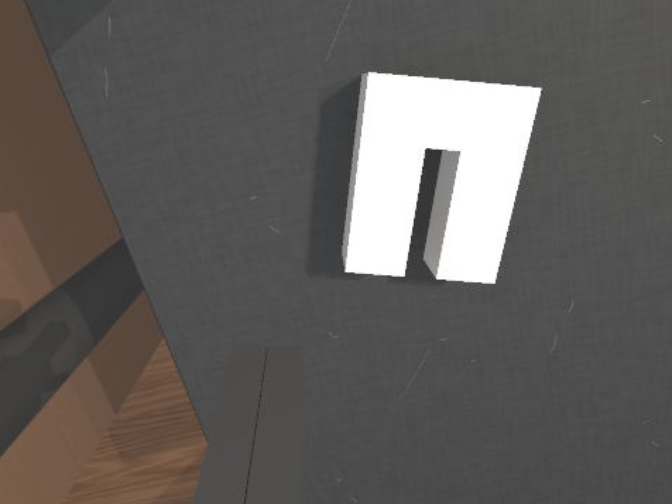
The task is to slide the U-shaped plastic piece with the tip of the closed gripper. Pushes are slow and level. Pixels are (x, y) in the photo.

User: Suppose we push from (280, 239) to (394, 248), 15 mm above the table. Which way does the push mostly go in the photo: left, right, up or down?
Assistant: right

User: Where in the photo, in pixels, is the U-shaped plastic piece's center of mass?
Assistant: (430, 175)

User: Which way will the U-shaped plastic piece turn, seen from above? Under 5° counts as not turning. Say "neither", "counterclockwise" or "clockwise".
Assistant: counterclockwise
